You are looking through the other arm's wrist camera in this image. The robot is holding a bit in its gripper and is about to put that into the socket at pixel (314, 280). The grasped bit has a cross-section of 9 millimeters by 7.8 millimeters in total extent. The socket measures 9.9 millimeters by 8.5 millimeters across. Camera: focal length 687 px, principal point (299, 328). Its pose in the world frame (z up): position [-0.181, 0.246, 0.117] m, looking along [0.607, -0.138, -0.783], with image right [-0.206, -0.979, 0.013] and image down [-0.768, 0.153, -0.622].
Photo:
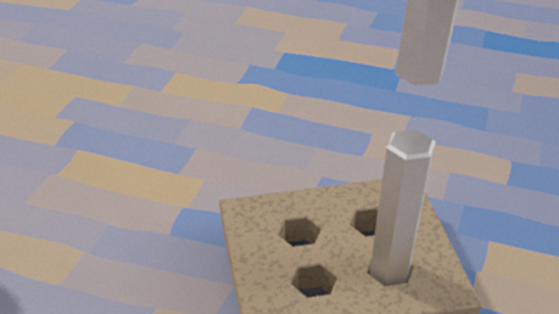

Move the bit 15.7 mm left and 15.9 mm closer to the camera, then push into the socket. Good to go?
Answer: Yes. It's already straight, so go ahead.

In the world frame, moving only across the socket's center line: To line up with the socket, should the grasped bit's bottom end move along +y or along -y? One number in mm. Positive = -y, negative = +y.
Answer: -20.0

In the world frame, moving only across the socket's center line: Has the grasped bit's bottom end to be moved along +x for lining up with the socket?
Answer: no

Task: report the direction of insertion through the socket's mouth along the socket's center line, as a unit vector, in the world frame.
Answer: [0.00, 0.00, -1.00]

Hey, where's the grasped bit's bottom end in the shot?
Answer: (419, 74)

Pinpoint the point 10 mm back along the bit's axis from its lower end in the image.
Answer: (429, 19)

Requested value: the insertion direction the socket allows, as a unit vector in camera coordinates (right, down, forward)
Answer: [-0.01, 0.62, 0.78]

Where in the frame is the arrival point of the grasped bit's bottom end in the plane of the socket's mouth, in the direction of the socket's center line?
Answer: (393, 234)

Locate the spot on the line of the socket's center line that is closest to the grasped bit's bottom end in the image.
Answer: (321, 119)

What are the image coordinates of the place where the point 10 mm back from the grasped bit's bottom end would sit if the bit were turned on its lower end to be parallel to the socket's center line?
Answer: (428, 19)
